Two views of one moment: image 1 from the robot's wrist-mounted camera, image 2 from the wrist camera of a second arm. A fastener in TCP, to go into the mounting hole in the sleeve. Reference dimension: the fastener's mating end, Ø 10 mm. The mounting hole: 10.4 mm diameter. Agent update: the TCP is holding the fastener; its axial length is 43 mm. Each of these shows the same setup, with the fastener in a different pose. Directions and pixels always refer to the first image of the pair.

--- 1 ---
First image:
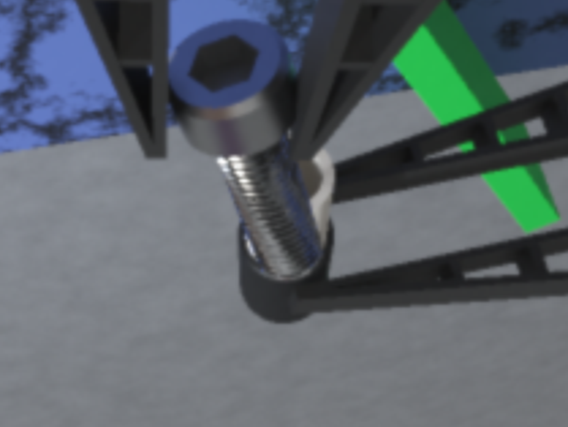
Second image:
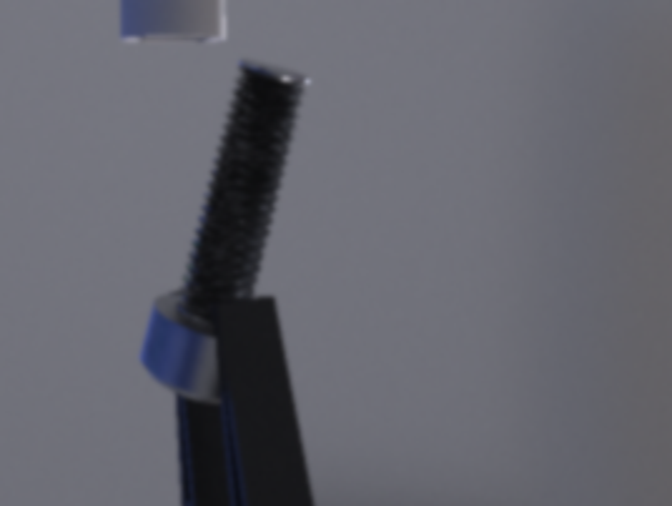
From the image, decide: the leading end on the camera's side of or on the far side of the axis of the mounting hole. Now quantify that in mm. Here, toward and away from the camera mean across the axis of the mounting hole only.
camera's side, 14.2 mm
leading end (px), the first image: [290, 253]

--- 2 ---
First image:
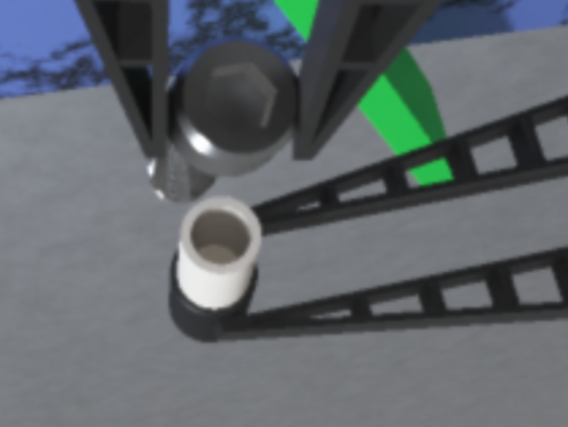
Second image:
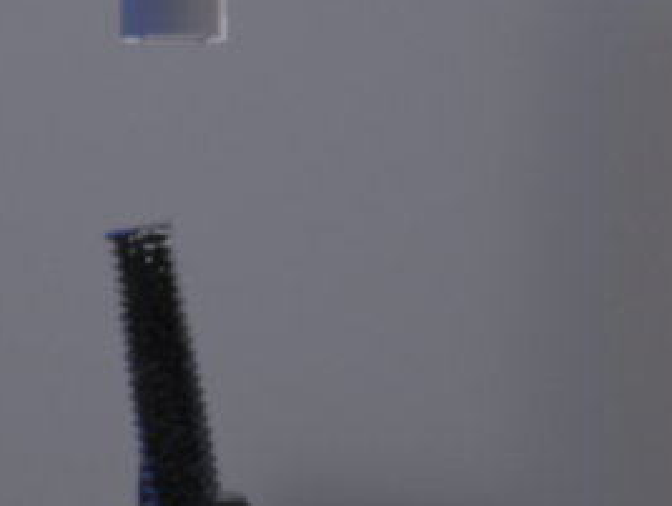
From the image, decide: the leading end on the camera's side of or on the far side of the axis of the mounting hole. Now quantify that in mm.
far side, 1.8 mm
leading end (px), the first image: [179, 171]

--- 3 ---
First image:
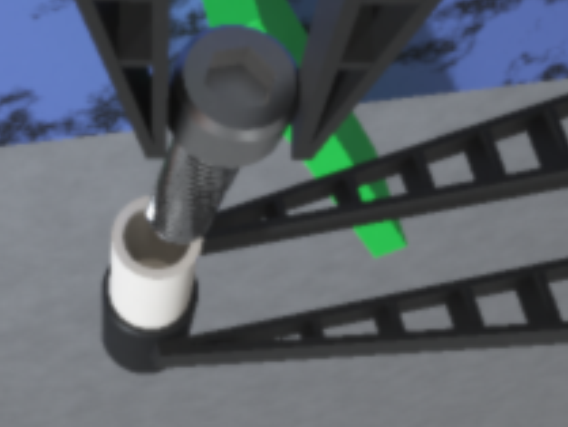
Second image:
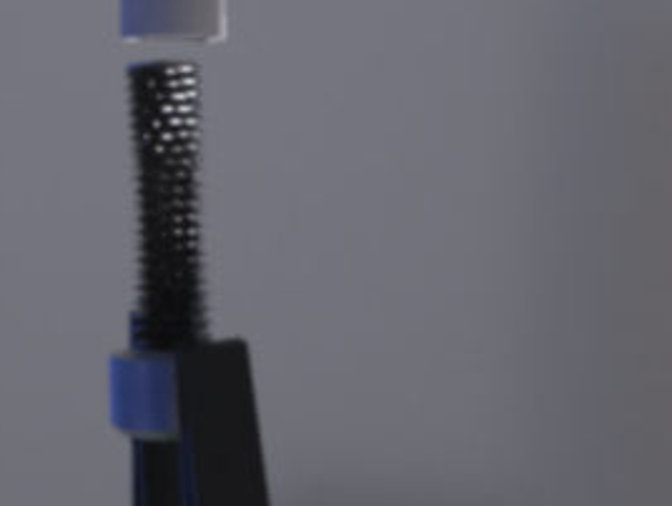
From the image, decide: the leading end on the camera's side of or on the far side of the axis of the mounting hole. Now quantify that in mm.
far side, 2.7 mm
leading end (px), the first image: [178, 214]
